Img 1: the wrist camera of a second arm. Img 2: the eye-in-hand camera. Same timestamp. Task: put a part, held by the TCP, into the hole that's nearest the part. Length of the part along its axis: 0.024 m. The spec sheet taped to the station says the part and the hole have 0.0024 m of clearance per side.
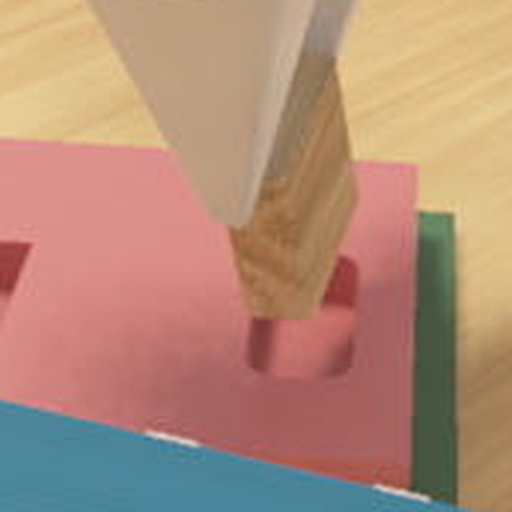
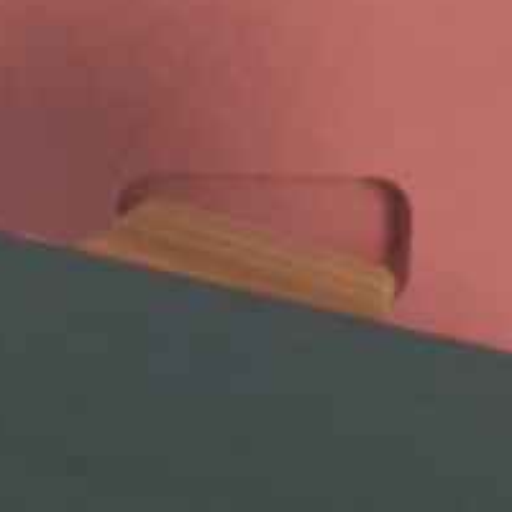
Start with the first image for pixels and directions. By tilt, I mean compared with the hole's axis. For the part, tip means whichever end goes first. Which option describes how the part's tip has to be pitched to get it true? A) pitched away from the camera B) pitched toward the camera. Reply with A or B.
B
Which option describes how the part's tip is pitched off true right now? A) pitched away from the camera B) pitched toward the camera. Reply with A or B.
A
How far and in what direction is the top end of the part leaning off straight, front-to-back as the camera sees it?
11° toward the camera
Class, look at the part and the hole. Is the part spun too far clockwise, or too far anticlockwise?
clockwise
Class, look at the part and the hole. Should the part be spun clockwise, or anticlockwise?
anticlockwise
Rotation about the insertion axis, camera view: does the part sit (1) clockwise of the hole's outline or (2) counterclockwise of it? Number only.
1
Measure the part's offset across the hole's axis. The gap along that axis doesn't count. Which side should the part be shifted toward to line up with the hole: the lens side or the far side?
the far side
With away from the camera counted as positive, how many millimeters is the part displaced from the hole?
-0.9 mm
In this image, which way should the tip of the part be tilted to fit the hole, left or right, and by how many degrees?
Left, 10 degrees
